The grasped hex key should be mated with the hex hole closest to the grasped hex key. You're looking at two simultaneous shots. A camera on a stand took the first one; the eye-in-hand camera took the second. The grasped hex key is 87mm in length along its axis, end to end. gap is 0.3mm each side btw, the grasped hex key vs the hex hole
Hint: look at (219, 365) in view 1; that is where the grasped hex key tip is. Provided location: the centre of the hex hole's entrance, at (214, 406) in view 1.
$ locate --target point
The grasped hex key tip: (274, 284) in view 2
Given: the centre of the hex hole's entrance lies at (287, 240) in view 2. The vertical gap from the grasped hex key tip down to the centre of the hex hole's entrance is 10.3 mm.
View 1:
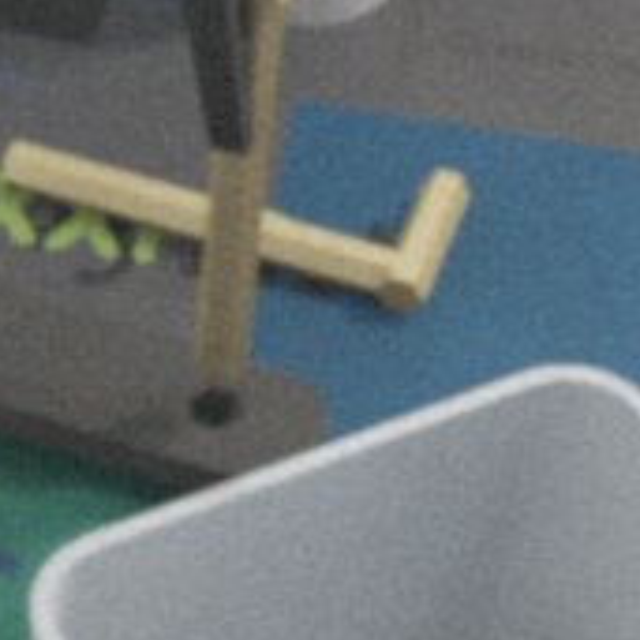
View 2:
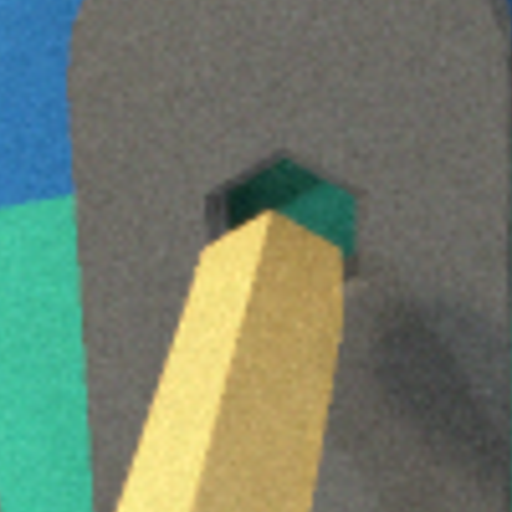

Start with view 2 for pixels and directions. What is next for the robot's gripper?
It's lined up and straight, so guide it straight in.
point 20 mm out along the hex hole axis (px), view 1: (222, 325)
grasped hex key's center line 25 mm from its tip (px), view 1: (230, 259)
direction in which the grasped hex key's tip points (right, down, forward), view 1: [-0.09, 0.63, 0.77]
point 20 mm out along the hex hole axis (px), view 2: (262, 340)
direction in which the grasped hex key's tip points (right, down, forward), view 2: [0.03, -0.49, 0.87]
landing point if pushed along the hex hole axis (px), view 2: (286, 235)
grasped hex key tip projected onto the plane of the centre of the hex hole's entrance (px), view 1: (216, 406)
